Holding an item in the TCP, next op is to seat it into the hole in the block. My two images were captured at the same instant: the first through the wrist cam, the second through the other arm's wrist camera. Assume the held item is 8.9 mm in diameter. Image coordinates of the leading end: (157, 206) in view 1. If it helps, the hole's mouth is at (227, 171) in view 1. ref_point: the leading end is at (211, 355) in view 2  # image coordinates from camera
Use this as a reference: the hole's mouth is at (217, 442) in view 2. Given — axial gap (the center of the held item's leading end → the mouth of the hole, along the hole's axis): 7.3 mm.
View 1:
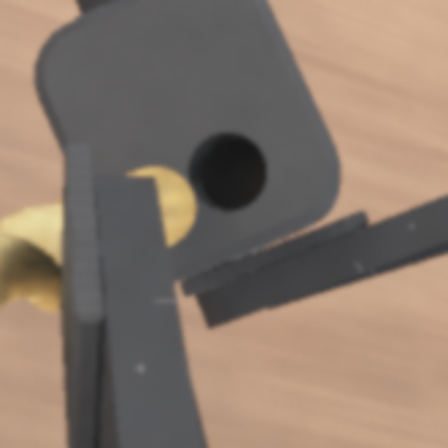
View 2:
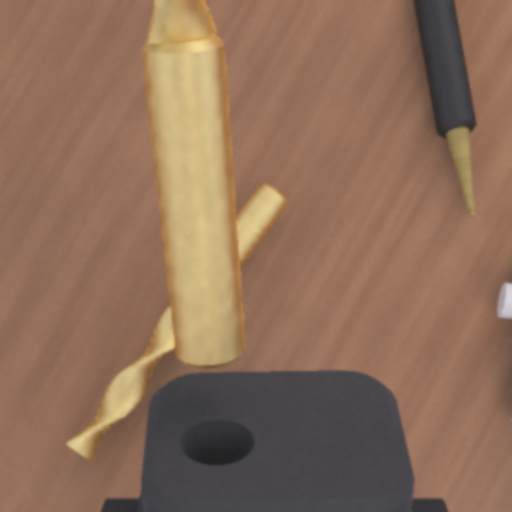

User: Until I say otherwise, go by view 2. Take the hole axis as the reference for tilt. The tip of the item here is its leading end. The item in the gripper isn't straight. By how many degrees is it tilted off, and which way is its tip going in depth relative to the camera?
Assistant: 7°, tip toward the camera
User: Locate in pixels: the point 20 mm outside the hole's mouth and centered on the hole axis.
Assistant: (212, 302)
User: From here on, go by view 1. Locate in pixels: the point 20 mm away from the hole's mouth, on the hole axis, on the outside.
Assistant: (216, 166)
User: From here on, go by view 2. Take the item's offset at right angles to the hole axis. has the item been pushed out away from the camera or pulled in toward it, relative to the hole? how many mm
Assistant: pushed out away from the camera, 8.5 mm
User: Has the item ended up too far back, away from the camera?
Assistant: Yes
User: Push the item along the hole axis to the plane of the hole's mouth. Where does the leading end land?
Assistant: (212, 402)
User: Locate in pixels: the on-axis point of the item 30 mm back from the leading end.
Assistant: (189, 114)
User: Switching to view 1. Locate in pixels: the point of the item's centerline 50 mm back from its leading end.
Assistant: (51, 254)
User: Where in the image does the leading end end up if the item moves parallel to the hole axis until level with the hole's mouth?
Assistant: (163, 207)
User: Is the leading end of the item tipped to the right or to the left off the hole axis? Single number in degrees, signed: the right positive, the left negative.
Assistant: 5
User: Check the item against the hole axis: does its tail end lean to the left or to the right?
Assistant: Left
